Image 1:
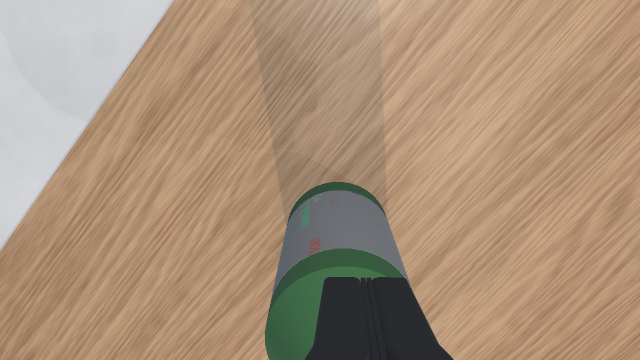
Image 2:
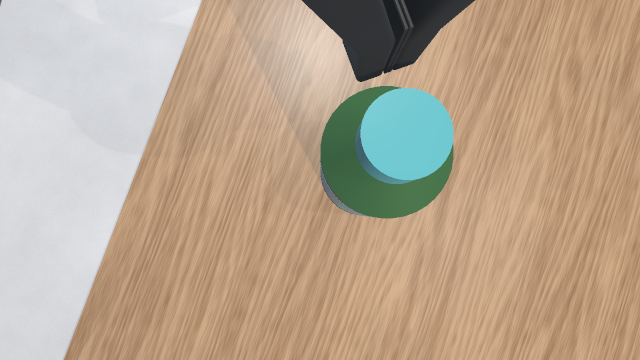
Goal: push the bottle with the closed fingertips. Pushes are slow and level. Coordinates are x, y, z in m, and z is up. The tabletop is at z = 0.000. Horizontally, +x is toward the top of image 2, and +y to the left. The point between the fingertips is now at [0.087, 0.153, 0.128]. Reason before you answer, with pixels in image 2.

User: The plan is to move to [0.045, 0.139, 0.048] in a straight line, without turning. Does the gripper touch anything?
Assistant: Path of the gripper's tip: [379, 50] to [388, 190]
Height above the table: 0.128 m to 0.048 m
After 0.016 m, a finger hits the bottle at [376, 108].
Answer: Yes
